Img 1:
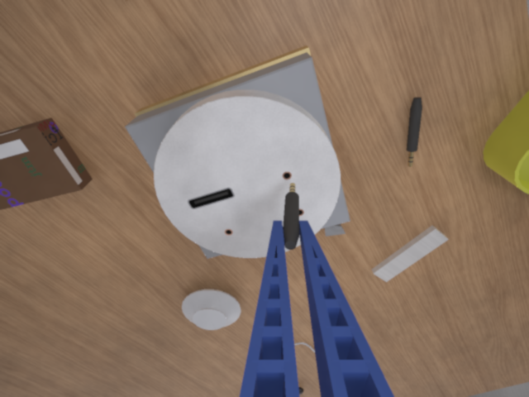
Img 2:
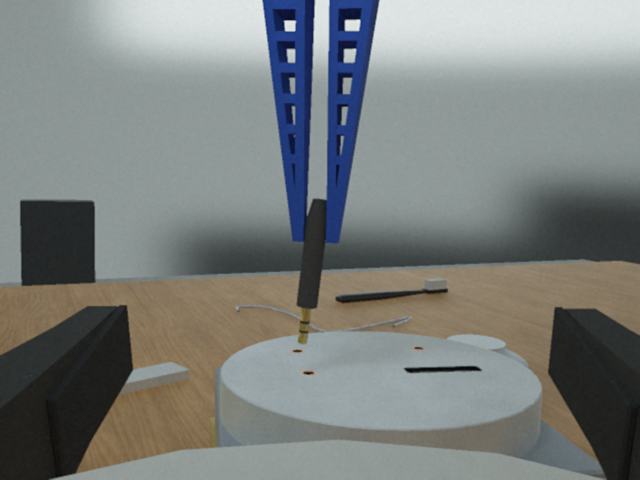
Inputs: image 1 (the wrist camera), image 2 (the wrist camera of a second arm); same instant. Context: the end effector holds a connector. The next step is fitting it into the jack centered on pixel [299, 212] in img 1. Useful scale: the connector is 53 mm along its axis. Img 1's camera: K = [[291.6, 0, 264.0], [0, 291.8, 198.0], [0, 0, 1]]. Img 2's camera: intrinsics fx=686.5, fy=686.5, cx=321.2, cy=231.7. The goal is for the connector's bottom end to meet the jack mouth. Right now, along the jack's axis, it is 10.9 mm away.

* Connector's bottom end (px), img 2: [302, 343]
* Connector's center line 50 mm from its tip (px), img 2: [318, 207]
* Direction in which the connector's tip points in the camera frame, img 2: [-0.12, 0.98, 0.12]
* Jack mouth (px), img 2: [297, 351]
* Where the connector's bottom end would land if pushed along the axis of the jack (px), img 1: [291, 175]
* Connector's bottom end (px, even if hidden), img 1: [292, 184]
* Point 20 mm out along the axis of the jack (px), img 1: [303, 231]

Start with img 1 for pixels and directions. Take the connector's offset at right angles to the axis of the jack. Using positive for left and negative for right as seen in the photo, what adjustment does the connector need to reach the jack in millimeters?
-1.5 mm

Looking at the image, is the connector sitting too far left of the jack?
Yes

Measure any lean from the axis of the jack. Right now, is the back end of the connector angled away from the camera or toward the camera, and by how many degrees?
Toward the camera, 2 degrees

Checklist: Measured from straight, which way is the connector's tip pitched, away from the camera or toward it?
The tip is pitched 2° away from the camera.
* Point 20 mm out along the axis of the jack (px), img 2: [298, 302]
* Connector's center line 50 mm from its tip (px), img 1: [290, 241]
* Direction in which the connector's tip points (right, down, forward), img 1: [0.10, -0.53, 0.84]
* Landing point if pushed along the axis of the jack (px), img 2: [301, 372]

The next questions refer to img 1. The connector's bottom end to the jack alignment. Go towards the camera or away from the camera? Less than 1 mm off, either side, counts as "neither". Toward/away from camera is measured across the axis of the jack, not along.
Away

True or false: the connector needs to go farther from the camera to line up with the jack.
True

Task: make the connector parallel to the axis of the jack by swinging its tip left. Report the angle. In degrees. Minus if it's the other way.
6

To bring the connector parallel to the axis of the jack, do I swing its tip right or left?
Left

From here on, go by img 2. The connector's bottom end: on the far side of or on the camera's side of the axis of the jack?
Camera's side
